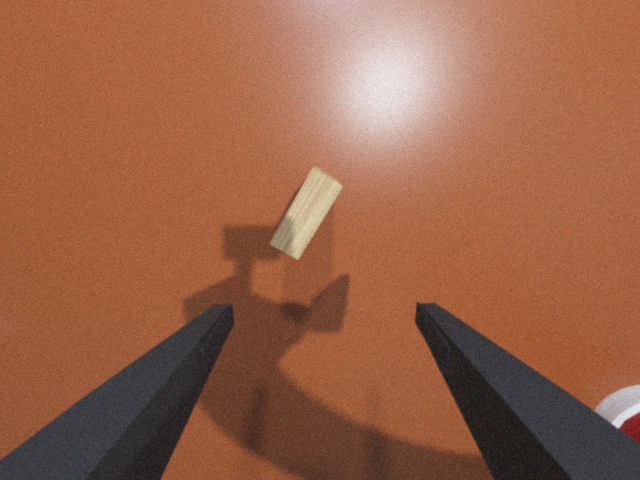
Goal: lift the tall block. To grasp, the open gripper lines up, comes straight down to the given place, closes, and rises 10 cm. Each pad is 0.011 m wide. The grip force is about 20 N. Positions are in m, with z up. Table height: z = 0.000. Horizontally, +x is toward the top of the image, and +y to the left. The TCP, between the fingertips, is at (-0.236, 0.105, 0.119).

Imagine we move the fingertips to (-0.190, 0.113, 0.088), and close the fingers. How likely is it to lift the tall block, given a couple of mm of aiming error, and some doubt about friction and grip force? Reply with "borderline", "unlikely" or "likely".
unlikely
